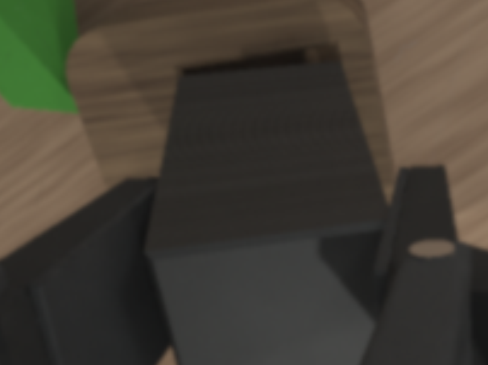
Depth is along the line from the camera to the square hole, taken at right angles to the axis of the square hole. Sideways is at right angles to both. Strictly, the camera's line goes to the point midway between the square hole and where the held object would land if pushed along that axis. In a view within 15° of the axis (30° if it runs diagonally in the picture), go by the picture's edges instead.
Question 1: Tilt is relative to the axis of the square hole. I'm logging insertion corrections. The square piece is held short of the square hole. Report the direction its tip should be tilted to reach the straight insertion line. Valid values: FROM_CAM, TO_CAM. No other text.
FROM_CAM
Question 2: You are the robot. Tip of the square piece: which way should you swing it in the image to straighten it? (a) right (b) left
a
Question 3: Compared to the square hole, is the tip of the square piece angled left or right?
Left.
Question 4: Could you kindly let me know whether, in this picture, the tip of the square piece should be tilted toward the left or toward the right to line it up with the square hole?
The tip should be tilted toward the right.
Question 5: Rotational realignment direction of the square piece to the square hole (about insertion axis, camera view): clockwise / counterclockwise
counterclockwise
